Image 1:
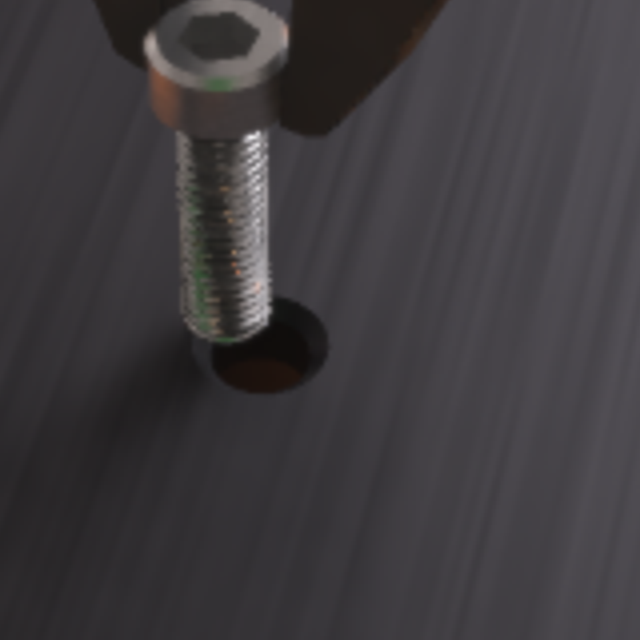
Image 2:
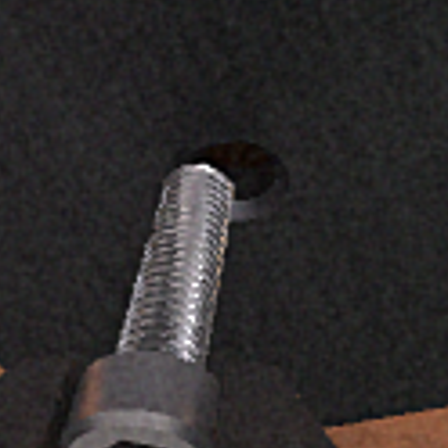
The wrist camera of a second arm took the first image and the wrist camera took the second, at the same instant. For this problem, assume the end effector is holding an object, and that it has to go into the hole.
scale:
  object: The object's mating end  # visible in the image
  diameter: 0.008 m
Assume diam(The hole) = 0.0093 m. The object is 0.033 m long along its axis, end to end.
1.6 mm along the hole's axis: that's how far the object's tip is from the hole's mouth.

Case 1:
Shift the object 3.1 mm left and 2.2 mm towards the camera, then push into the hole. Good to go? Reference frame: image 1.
Not yet. That move goes the wrong way. Swing the object's tail end 3° towards the camera, pivoting on its tip. Shift the object 3.1 mm right and 2.2 mm towards the camera. Then push it straight in.
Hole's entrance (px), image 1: (260, 344)
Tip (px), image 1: (226, 315)
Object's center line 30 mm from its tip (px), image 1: (220, 65)
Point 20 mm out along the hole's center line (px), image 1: (261, 192)
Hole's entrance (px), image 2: (234, 181)
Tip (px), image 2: (199, 189)
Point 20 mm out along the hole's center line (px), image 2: (219, 325)
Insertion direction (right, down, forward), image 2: [-0.03, -0.61, 0.79]
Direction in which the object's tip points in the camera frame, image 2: [0.01, -0.57, 0.82]
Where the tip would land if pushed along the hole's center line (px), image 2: (200, 180)
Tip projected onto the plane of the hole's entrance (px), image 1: (226, 326)
